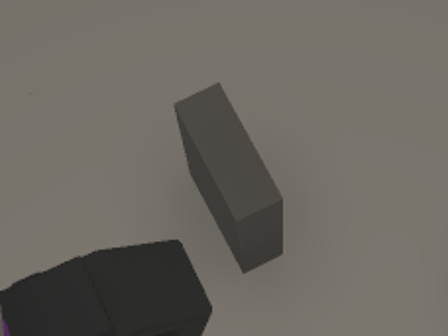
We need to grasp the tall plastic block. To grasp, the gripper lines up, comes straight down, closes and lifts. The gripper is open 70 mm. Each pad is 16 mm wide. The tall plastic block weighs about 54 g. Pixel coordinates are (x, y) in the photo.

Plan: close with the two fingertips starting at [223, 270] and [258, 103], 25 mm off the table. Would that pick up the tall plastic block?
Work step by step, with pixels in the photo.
Way in: clear.
The fingers overlap it by 42 mm from their tips.
Width at the pads: 43 mm
Once gripped, the pads press on it head-on.
Weight: about 54 g
Center of mass: [232, 185], 4 mm horizontally from the middle of where it's gripped
The pads can hold that.
Answer: Yes
